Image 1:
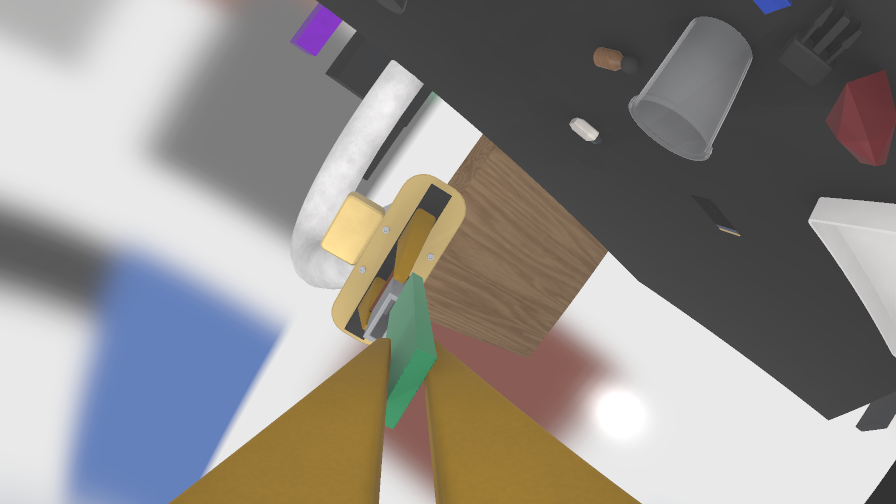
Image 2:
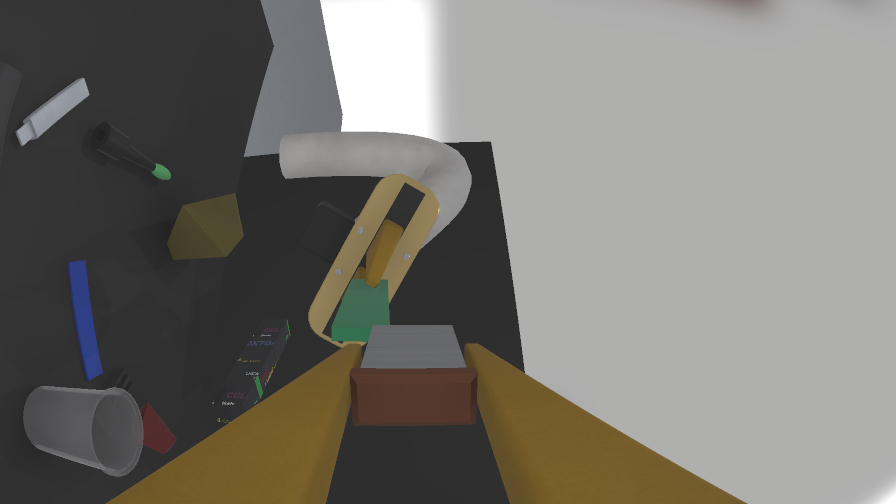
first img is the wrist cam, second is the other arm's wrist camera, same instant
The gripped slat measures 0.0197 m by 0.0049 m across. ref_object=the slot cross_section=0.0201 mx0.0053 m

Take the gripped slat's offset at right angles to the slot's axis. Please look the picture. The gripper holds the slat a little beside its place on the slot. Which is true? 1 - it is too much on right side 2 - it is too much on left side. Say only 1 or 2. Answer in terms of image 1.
1
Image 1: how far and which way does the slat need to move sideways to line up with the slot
6.6 mm left
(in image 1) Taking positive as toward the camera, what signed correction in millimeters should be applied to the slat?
-16.1 mm
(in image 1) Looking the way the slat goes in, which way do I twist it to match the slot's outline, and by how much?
Clockwise, 1.6°
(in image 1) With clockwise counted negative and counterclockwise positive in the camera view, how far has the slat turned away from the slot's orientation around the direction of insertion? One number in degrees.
+1.6°
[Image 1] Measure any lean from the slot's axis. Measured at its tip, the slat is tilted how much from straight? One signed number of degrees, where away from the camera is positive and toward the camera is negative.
+3.2°
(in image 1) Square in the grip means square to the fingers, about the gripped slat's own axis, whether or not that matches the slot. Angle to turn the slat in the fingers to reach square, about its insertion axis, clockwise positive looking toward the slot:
-27.7°
